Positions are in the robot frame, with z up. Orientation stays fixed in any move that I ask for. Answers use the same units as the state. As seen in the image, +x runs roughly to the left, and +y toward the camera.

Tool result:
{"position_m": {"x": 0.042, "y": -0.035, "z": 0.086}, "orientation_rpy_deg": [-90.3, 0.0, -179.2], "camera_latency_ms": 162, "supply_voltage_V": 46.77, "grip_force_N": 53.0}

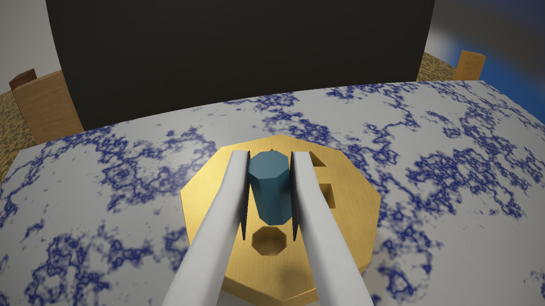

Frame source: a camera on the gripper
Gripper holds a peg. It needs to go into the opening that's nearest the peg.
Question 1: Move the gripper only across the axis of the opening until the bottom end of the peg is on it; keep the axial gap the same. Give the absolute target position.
{"x": 0.045, "y": -0.033, "z": 0.086}
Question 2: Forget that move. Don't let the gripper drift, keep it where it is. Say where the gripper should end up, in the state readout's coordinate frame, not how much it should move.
{"x": 0.042, "y": -0.035, "z": 0.086}
